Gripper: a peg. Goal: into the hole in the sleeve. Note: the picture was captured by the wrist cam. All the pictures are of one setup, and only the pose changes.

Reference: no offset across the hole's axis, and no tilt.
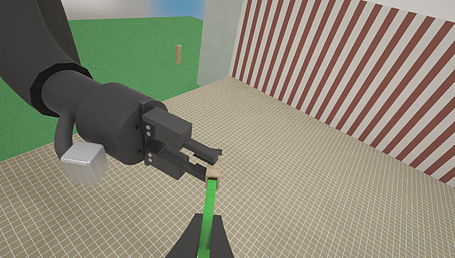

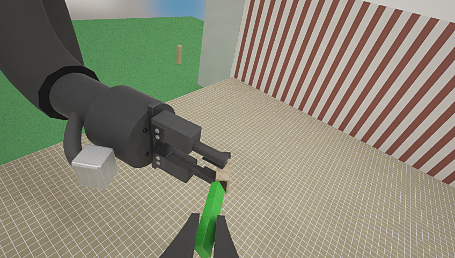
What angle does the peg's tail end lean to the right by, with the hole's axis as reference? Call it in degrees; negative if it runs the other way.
-7.2
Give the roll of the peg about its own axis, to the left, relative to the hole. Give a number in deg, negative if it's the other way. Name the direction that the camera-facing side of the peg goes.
28.7
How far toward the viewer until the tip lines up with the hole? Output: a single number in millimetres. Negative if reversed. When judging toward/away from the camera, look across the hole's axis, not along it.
0
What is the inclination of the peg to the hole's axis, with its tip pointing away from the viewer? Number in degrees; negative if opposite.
3.1
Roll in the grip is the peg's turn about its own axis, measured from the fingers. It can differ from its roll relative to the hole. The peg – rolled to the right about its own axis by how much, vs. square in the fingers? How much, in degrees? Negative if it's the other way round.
-28.6
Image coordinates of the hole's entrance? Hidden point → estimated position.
[221, 186]
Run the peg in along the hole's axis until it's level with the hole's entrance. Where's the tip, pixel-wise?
[218, 186]

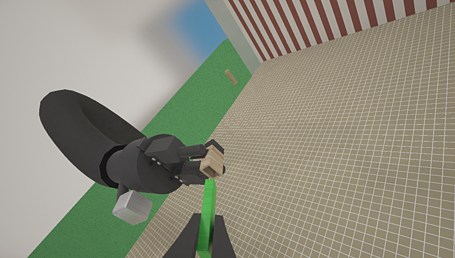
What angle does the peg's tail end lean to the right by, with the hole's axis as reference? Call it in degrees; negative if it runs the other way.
1.4
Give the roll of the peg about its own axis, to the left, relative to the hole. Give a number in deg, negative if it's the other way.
-30.9
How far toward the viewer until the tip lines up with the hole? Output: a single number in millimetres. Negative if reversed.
1
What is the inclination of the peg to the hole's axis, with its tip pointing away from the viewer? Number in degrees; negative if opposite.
-3.6
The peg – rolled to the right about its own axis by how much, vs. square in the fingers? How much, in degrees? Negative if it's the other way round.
-13.9
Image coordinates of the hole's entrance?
[211, 172]
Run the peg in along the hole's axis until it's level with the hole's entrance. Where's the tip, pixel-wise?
[212, 173]

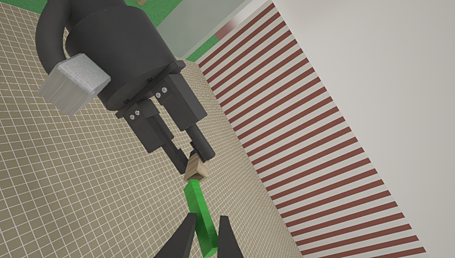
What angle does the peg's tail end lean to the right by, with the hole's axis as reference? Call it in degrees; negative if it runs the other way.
25.4
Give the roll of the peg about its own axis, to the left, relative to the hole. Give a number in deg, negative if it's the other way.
13.7
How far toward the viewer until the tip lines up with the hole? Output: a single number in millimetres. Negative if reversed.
4
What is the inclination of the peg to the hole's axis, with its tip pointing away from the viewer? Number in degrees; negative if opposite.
-0.9
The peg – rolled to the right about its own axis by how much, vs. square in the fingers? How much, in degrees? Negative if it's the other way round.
28.0
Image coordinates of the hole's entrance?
[195, 178]
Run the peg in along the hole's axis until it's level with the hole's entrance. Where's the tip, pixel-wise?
[191, 181]

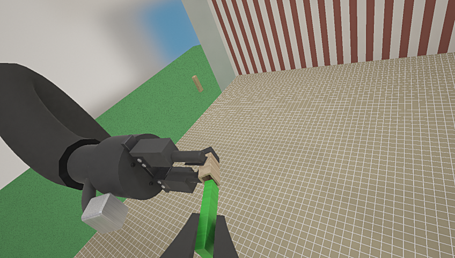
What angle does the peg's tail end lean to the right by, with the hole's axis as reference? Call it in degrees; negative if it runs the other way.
-5.1
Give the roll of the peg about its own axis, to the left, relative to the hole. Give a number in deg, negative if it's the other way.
-2.9
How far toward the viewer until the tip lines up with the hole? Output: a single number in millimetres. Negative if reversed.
4
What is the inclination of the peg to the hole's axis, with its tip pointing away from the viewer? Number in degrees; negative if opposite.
-2.5
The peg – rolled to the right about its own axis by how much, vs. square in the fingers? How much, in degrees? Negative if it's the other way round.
-28.8
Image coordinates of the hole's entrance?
[209, 181]
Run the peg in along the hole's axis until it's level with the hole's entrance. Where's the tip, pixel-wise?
[212, 184]

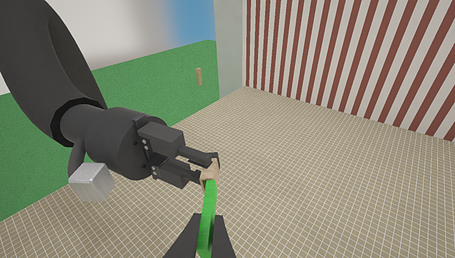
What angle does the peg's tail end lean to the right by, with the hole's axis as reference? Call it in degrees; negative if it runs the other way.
2.3
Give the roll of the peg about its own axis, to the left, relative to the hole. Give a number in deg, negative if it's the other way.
1.0
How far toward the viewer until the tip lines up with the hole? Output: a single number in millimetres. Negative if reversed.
-3
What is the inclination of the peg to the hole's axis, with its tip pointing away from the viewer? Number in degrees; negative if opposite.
-2.8
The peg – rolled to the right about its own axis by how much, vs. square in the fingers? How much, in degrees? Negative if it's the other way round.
-13.9
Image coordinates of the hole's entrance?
[208, 185]
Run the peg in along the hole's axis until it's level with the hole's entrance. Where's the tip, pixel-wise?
[212, 184]

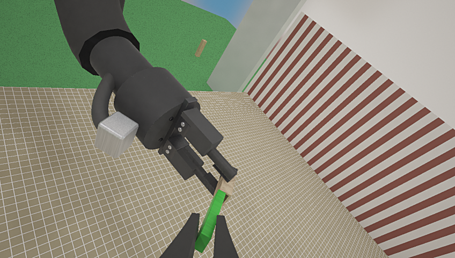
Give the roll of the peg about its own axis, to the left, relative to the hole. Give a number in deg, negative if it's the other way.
1.0
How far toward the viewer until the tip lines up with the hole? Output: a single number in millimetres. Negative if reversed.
-4
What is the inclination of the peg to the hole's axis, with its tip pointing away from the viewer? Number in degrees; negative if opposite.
18.1
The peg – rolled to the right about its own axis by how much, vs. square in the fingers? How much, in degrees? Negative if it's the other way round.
22.7
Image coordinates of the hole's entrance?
[221, 198]
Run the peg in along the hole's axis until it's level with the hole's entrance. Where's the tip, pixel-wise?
[219, 194]

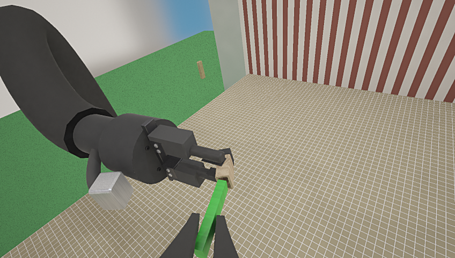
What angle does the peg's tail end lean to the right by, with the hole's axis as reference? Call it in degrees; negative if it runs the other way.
-13.1
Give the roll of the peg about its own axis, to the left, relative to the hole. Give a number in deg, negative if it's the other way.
-8.0
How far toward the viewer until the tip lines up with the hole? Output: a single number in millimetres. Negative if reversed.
-1
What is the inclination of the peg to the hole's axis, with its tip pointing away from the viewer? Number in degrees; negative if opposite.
-4.9
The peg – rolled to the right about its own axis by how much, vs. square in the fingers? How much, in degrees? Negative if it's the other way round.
-12.1
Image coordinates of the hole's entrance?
[224, 183]
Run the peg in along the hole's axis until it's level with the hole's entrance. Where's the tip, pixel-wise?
[223, 182]
